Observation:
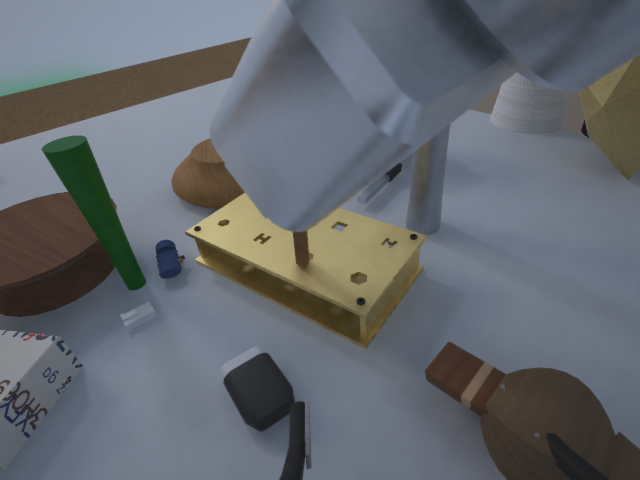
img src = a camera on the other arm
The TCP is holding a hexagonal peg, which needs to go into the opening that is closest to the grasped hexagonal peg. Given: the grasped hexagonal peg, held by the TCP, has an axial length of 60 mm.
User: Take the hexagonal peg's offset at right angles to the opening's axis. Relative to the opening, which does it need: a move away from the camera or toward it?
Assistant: away
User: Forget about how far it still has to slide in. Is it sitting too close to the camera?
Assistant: Yes
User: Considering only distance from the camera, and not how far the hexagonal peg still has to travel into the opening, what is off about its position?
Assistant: It is too close to the camera
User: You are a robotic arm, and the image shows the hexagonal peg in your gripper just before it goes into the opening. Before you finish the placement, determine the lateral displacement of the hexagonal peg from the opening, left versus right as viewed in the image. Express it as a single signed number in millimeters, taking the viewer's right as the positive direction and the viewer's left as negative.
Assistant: -2.4 mm
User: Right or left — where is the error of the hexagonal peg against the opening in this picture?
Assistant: Left
